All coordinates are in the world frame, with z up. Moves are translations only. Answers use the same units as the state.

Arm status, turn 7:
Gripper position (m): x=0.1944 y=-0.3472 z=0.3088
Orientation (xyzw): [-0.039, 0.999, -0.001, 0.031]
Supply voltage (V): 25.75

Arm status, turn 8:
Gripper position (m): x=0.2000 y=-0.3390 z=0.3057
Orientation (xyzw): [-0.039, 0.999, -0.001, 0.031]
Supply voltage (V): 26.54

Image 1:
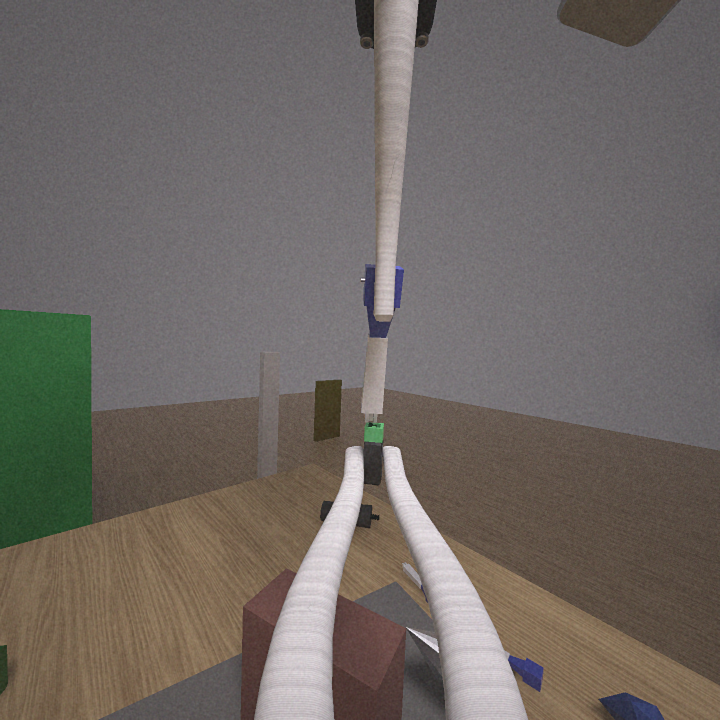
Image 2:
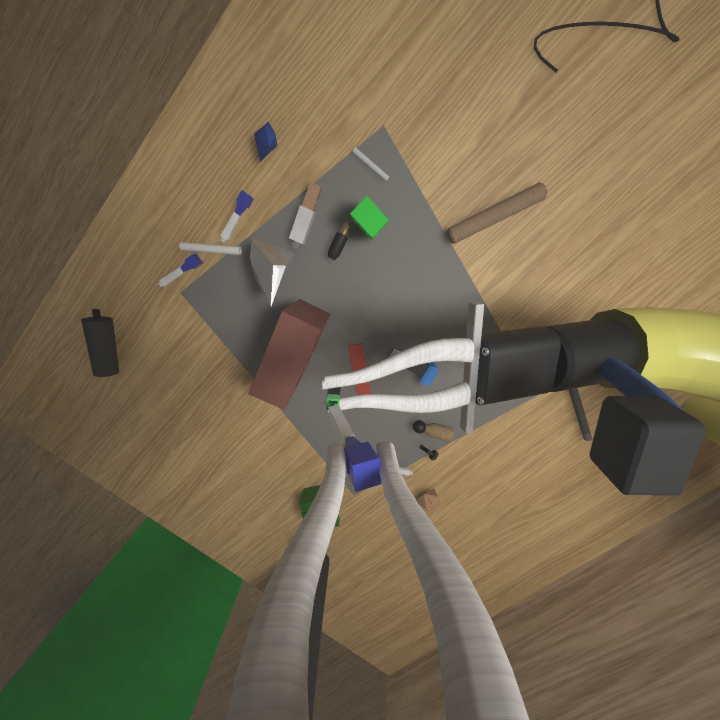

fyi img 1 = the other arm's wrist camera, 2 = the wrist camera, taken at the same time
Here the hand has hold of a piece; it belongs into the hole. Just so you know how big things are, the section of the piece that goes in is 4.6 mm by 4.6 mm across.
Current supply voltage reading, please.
26.54 V

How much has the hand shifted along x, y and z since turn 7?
x=0.0056 y=0.0082 z=-0.0031
